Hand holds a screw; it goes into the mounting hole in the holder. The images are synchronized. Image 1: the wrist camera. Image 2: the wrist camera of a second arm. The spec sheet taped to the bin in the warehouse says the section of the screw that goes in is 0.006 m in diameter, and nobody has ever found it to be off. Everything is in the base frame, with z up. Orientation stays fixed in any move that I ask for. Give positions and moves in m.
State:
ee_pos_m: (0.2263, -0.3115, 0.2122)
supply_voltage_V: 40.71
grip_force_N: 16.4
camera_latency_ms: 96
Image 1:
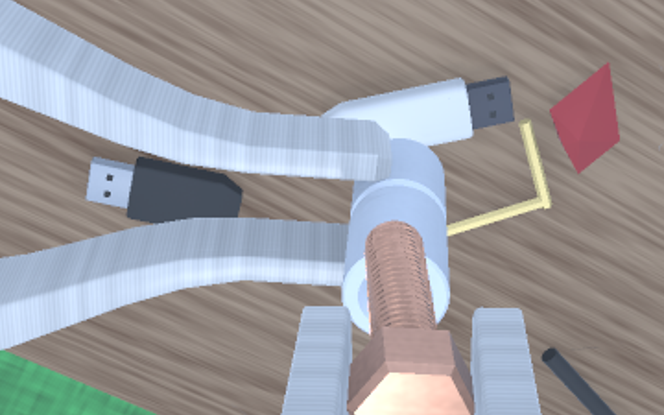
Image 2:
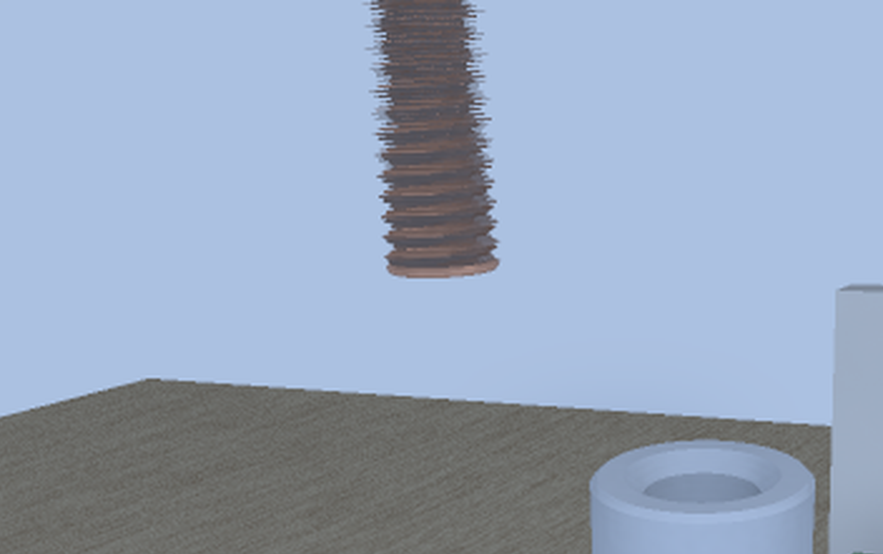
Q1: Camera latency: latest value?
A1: 96 ms
